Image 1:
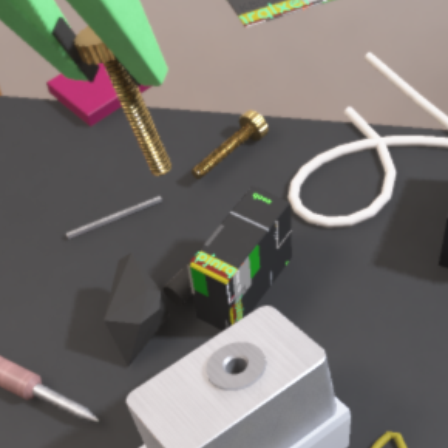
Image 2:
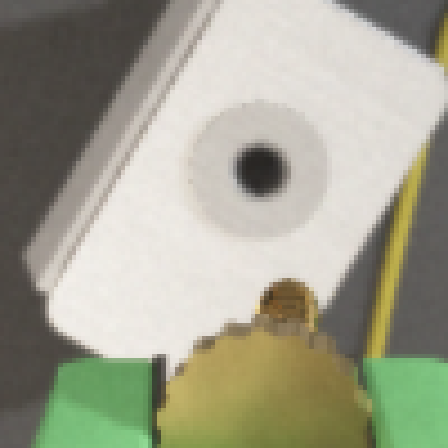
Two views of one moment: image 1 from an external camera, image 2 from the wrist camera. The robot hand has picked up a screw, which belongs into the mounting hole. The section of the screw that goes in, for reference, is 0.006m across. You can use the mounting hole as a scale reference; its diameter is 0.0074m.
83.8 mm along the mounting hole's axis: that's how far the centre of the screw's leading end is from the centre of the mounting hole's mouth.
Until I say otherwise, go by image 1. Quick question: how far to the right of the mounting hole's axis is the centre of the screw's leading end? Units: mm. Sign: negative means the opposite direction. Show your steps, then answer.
Leading end at [162, 169], mounting hole at [235, 364]
Gap along the axis ≈ 83.8 mm
Pushed straight in, it lands at [227, 370]
Its miss has a component of 9.7 px left
Scale that way ≈ 3.01 px/mm
Offset = 9.7 / 3.01 = 3.2 mm
Answer: -3.2

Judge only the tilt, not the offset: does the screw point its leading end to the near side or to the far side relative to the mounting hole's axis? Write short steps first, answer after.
If it were straight, the screw would be seen about 56° from end-on
It's seen about 60° from end-on
Its rear end leans 60 - 56 = 4° to the far side, so its leading end points to the near side
Answer: Near side

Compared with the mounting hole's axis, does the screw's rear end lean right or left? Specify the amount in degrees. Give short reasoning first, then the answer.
Leading end at [162, 169]
30 mm back along its center line: [120, 74]
If it were straight, that would be at [131, 75]
The difference has a component of 10.4 px left
At about 3.98 px/mm, that's 10.4 / 3.98 = 2.6 mm
Its rear end leans asin(2.6 / 30) = 5° that way, so its leading end points right
Answer: Left, 5°

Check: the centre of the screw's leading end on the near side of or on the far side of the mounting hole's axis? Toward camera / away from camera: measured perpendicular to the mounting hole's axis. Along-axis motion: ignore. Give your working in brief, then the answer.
Leading end at [162, 169], mounting hole at [235, 364]
Gap along the axis ≈ 83.8 mm
Pushed straight in, it lands at [227, 370]
Its miss has a component of 3.2 px to the near side
Scale that way ≈ 2.19 px/mm
Offset = 3.2 / 2.19 = 1.5 mm
Answer: Near side
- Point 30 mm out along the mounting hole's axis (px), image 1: [215, 301]
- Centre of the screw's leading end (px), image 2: [288, 308]
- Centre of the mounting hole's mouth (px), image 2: [260, 171]
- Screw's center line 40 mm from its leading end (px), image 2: [264, 425]
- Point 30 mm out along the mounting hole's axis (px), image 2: [272, 199]
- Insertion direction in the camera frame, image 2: [0.00, -0.15, 0.99]
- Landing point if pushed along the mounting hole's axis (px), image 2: [249, 193]
